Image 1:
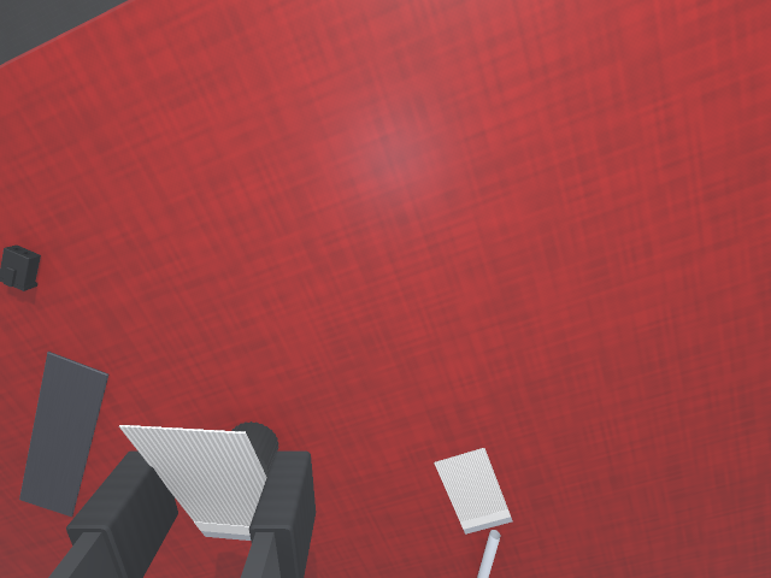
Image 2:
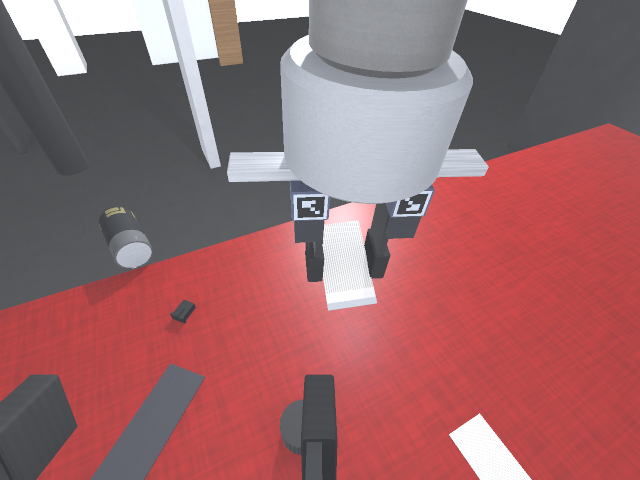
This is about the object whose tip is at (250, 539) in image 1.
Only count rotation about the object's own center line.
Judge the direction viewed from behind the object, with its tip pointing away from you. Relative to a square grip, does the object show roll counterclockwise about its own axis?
No
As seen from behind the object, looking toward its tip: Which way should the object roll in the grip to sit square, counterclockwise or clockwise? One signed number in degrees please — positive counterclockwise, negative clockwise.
+6
